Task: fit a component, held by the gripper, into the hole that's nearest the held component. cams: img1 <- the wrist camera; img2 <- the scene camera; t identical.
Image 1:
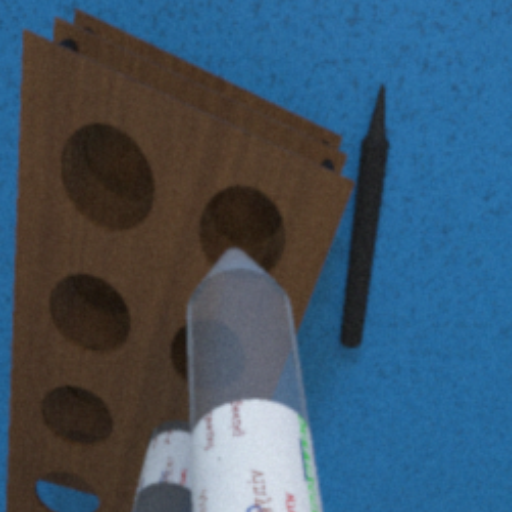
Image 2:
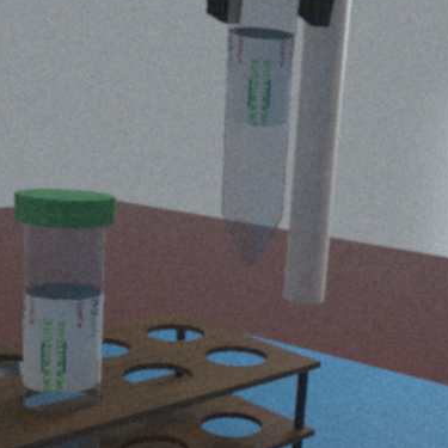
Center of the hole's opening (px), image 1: (242, 236)
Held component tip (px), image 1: (234, 260)
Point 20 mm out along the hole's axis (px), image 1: (239, 258)
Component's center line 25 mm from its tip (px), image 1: (240, 320)
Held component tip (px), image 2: (249, 262)
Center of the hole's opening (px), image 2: (236, 355)
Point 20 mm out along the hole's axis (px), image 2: (239, 313)
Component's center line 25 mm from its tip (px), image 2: (252, 211)
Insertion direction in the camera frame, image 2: [-0.09, 0.98, 0.20]
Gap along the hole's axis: 42.3 mm
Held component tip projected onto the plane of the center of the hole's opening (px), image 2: (243, 351)
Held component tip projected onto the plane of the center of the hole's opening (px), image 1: (241, 211)
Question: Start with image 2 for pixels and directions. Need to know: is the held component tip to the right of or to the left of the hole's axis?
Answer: Right
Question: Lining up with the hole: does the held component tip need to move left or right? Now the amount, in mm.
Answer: 3.2 mm left
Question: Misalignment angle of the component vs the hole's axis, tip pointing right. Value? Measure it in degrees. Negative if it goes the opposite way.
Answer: 1
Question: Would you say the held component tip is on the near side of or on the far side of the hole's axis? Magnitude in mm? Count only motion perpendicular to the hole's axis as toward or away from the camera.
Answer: 6.3 mm to the far side
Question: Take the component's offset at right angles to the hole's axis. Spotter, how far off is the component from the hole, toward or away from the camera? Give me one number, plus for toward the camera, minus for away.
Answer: -6.3 mm
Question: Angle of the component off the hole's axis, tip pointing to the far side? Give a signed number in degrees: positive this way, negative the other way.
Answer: 15
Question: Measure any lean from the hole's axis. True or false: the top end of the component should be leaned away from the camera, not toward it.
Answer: True
